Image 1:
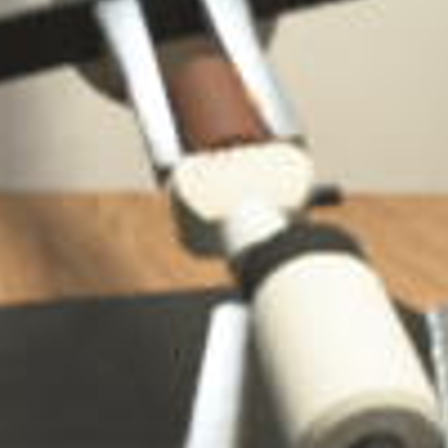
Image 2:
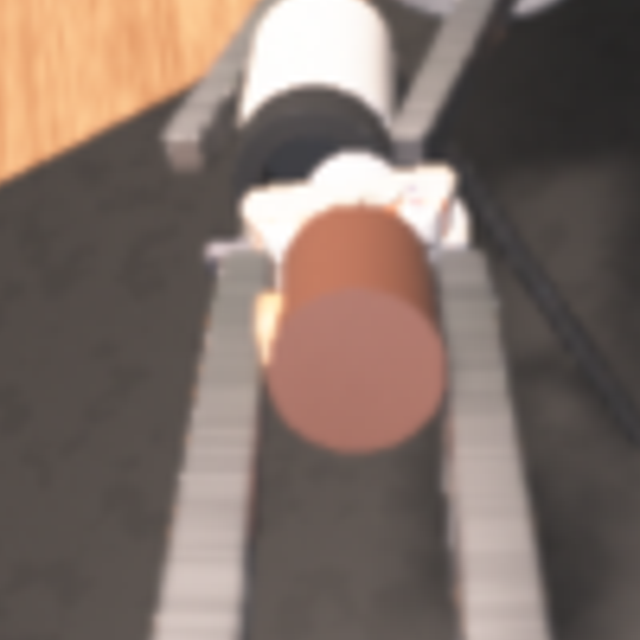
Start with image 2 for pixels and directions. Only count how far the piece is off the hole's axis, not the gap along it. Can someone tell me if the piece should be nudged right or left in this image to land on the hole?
It should be nudged left.

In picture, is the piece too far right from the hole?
Yes

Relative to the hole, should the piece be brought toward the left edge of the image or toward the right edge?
It should be brought toward the left edge.

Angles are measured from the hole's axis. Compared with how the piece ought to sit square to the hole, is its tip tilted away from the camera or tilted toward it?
Away from the camera

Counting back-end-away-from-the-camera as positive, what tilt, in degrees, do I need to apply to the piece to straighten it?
10 degrees
